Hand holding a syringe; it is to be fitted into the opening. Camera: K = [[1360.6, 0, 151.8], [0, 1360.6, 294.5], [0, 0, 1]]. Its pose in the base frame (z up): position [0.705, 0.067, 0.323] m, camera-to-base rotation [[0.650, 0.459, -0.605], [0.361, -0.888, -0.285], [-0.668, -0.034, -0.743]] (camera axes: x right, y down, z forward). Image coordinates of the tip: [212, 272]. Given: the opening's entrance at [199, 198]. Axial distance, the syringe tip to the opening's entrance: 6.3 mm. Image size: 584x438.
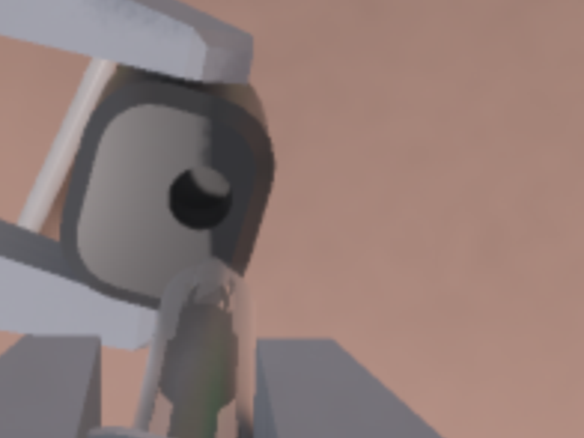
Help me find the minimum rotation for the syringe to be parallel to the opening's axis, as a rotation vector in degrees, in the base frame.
[-1, 2, 1]
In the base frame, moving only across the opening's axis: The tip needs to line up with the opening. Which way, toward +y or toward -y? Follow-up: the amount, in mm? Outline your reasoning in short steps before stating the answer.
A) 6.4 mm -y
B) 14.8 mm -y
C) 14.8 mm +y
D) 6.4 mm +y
Move to the right ≈ -1.6 mm, along [0.68, 0.36, -0.64]
Move toward the bottom of the picture ≈ -7.5 mm, along [0.26, -0.93, -0.25]
y: -1.6 × 0.36 + -7.5 × -0.93 = 6.4 mm
Answer: D
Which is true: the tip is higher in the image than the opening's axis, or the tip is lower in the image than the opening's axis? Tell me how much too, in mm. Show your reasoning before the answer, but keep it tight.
Tip at [212, 272], opening at [199, 198]
Gap along the axis ≈ 6.3 mm
Pushed straight in, it lands at [212, 258]
Its miss has a component of 59.5 px toward the bottom of the picture
Scale that way ≈ 7.95 px/mm
Offset = 59.5 / 7.95 = 7.5 mm
Answer: 7.5 mm lower
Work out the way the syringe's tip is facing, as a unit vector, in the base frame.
[-0.66, 0.01, -0.75]
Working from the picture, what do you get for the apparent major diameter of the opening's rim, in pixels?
65
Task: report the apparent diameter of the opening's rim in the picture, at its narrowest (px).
63
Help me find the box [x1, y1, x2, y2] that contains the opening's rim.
[167, 167, 232, 230]
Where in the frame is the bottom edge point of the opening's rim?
[199, 230]
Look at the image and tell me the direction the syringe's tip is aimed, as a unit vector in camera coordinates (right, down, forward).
[0.08, -0.29, 0.95]
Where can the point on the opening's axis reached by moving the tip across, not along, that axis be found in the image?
[199, 211]
